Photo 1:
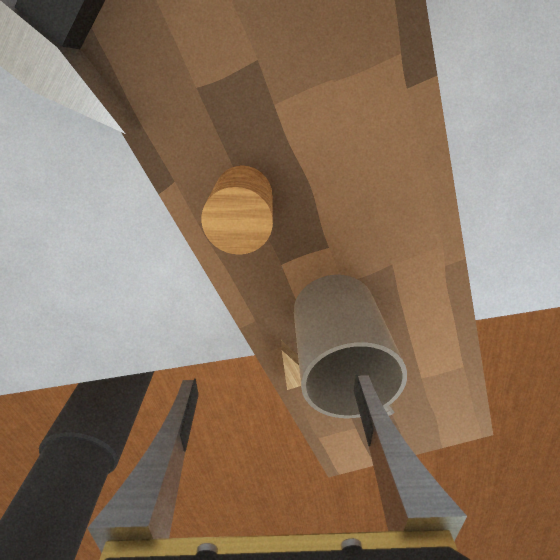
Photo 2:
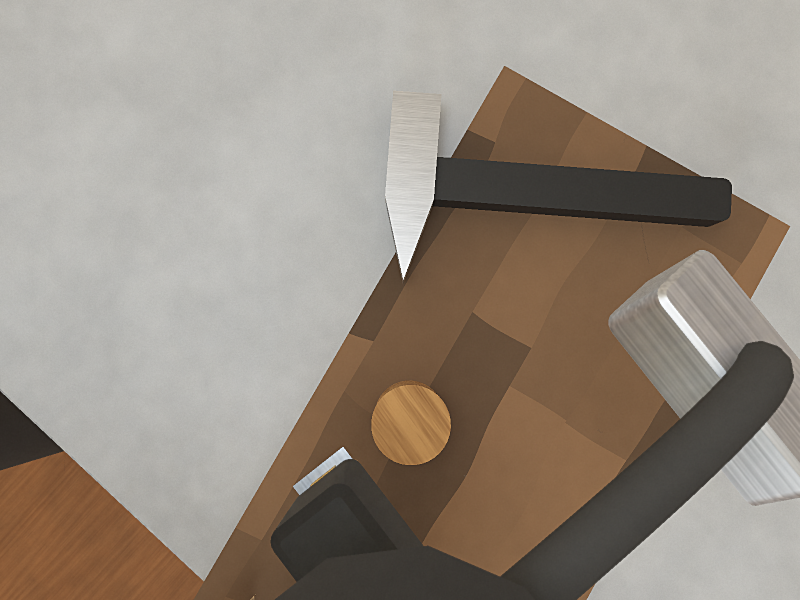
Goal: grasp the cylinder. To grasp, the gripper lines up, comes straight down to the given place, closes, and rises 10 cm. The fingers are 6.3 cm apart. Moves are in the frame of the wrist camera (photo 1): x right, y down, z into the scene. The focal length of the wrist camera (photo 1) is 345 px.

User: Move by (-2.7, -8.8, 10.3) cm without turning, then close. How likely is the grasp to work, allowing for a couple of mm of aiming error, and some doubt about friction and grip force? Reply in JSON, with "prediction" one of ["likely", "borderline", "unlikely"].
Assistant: {"prediction": "likely"}

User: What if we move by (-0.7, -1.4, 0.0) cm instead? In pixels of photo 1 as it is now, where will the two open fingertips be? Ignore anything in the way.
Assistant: (180, 352) and (338, 348)

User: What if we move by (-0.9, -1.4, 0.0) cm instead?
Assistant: (173, 351) and (331, 347)

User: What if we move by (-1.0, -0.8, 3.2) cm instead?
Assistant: (191, 349) and (319, 346)

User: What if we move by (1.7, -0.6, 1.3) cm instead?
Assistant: (243, 363) and (386, 359)

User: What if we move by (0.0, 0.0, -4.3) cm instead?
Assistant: (160, 434) and (387, 428)

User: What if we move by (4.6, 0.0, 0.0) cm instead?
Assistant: (313, 386) and (469, 382)

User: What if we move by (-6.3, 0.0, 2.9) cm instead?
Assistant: (80, 368) and (211, 364)
